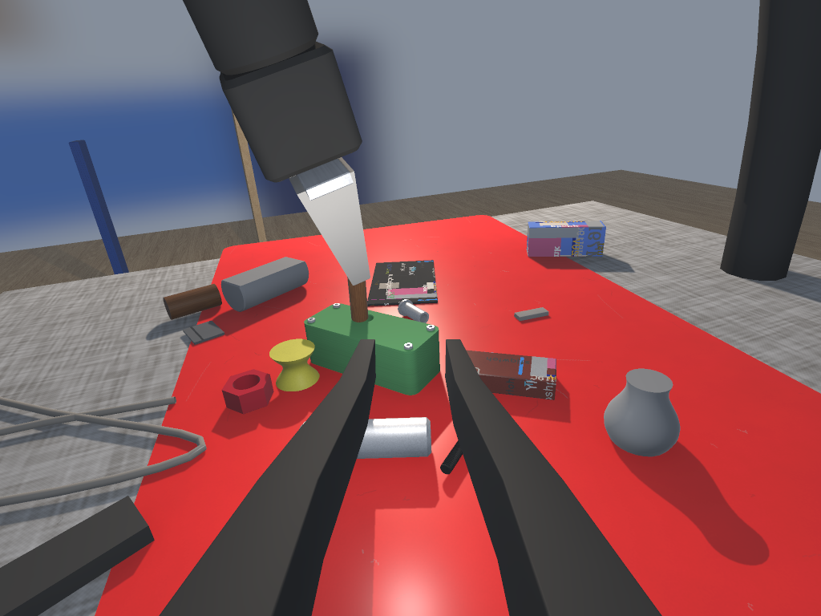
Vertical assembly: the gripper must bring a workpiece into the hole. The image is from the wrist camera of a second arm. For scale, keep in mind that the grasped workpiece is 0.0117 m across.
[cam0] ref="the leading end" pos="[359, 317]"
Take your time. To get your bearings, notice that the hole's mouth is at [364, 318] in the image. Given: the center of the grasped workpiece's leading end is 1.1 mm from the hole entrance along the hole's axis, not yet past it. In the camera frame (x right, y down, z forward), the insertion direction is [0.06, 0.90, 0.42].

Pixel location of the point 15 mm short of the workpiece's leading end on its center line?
[358, 299]

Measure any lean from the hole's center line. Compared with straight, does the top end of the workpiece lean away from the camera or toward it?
toward

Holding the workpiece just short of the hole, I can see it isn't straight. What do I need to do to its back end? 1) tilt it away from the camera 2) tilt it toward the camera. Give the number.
1

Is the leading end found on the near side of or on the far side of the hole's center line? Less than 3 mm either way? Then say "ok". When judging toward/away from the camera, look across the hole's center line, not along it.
ok

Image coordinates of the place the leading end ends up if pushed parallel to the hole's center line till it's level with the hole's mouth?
[360, 318]

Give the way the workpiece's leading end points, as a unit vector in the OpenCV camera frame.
[0.01, 0.83, 0.56]

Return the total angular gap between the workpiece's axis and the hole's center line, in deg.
10

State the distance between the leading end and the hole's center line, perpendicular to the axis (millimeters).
3.2
